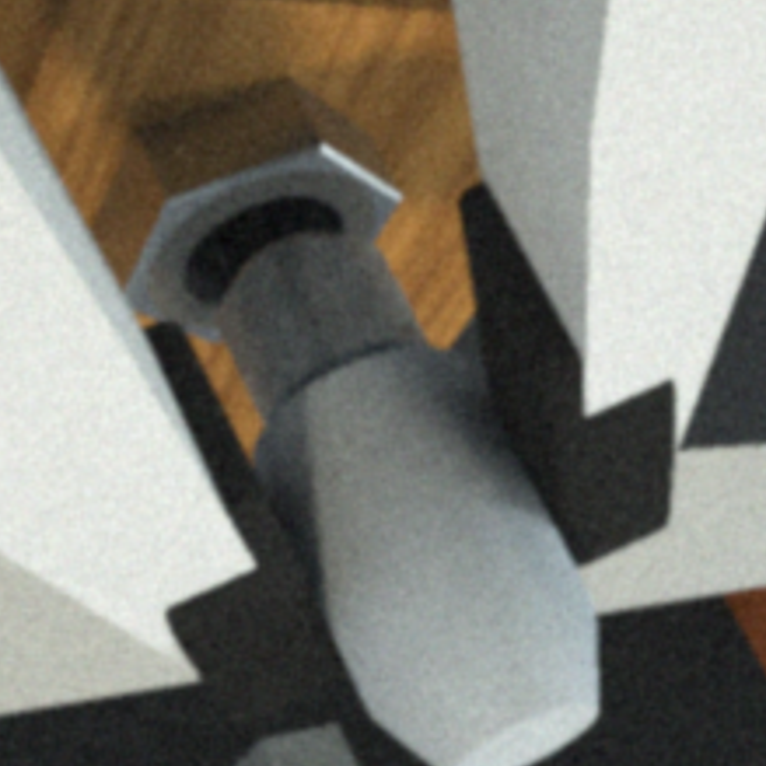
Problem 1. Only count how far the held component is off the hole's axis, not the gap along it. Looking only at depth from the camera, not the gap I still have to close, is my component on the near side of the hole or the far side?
It's on the near side.

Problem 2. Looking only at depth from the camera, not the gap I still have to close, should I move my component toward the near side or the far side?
Toward the far side.

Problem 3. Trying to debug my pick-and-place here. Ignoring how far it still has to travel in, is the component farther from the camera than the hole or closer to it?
Closer
